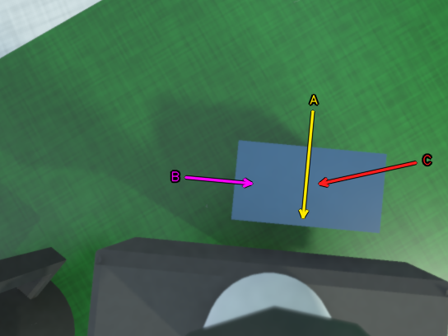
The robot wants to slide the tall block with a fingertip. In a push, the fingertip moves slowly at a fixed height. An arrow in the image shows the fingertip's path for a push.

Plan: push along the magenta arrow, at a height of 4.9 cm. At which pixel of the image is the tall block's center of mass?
(298, 188)

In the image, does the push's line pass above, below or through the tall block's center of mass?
Through it

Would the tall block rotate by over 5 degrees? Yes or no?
No
